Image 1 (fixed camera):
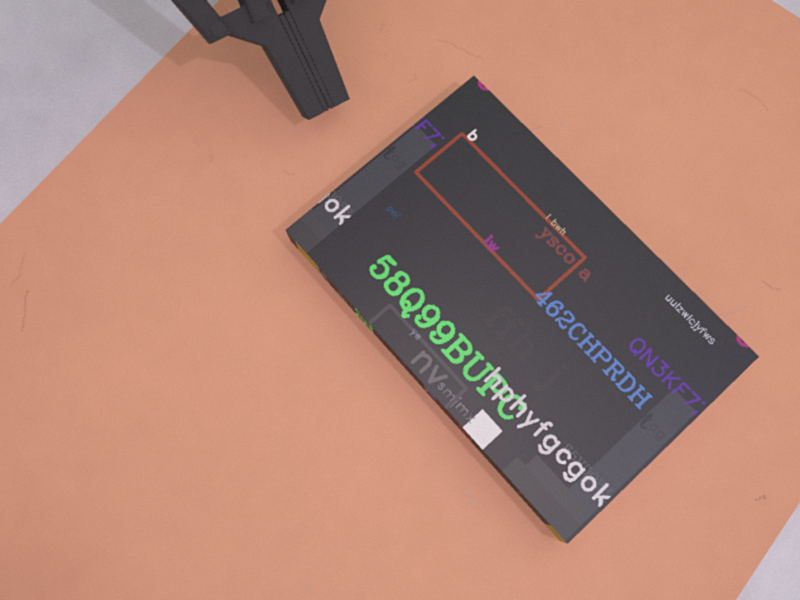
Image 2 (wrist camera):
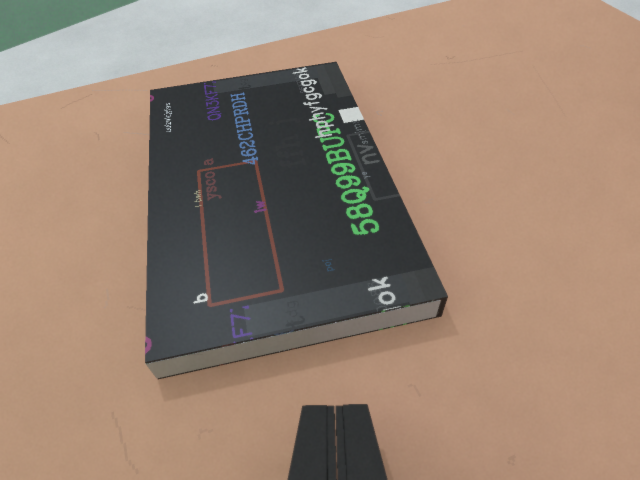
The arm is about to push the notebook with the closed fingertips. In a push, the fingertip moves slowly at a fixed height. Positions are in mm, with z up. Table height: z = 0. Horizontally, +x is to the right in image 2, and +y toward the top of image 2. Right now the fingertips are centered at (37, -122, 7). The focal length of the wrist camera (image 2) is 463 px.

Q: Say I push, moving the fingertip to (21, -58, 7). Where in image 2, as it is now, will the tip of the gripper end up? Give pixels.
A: (284, 237)

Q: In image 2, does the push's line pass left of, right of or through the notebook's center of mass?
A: Through it

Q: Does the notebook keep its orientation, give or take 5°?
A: Yes.
